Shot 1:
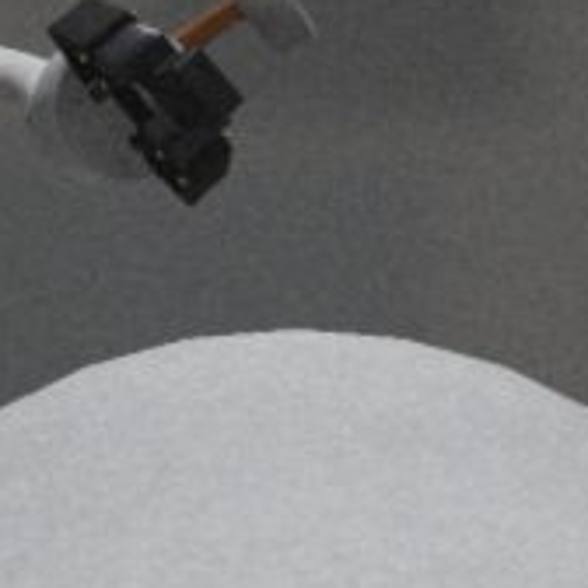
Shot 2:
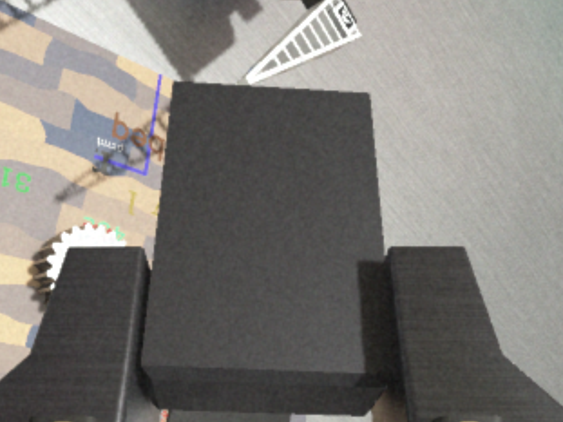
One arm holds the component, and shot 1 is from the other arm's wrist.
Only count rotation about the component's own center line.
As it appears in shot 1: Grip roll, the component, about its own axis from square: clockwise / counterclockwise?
counterclockwise
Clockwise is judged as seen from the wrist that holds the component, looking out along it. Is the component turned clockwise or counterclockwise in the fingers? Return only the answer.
clockwise
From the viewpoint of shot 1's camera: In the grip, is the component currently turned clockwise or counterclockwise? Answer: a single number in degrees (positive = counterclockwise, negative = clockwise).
4
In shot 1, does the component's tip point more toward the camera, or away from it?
toward
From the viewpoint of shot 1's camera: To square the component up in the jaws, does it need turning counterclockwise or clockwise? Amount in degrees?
clockwise, 4°
